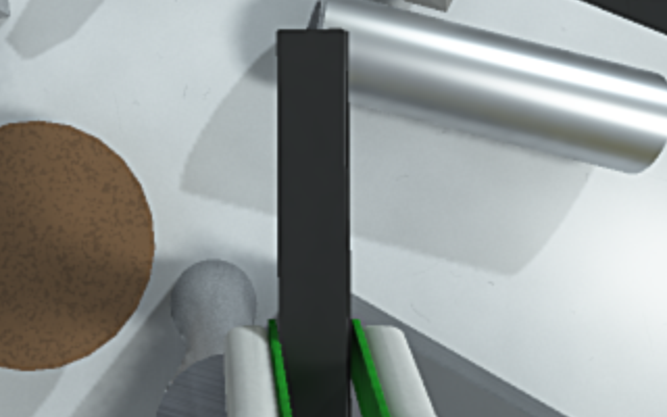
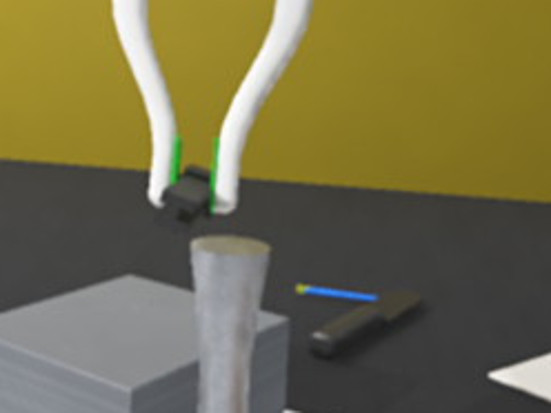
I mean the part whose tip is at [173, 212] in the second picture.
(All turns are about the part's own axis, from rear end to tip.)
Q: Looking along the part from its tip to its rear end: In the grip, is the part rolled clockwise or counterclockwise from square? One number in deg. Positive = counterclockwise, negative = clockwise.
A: -16
